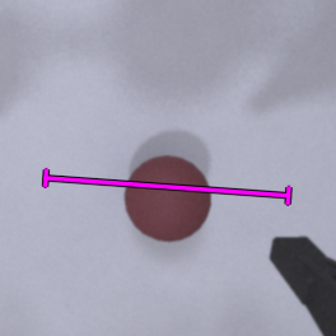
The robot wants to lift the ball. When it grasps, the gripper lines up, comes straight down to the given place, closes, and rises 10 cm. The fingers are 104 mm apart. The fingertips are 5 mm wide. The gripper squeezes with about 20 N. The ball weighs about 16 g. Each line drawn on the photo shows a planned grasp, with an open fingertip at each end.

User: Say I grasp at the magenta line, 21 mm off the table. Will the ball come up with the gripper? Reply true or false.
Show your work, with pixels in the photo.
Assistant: Open fingertips: [45, 178] and [288, 195]
Way in: clear.
The fingers overlap it by 15 mm from their tips.
Width at the pads: 34 mm
Once gripped, the pads press on it about 15° from head-on.
Weight: about 16 g
Center of mass: [166, 198], 7 mm horizontally from the middle of where it's gripped
The pads can hold that.
Answer: true
